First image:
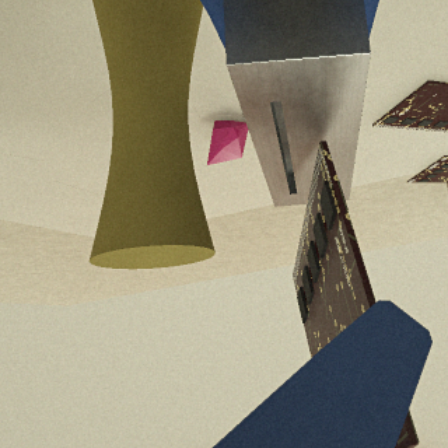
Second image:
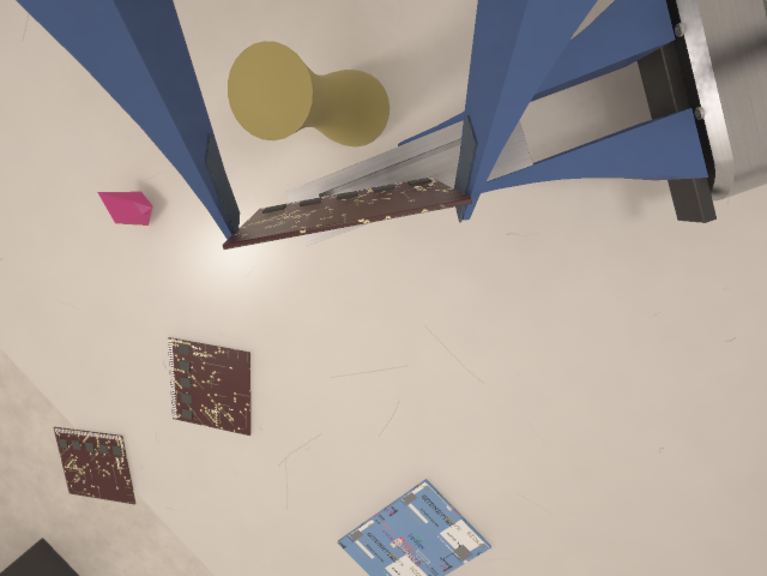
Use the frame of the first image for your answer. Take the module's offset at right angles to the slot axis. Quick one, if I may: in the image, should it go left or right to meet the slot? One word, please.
left

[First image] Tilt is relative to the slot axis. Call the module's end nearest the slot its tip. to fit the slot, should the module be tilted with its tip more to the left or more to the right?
right

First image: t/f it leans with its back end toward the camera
true

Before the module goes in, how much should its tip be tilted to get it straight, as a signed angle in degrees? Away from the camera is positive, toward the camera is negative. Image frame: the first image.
-17°

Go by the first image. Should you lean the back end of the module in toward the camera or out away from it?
away

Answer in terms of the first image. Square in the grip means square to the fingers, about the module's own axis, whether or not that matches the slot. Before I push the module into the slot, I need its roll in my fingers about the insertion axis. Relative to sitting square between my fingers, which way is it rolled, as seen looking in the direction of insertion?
Counterclockwise

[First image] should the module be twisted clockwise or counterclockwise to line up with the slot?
counterclockwise

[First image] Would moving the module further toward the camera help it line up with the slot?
Yes
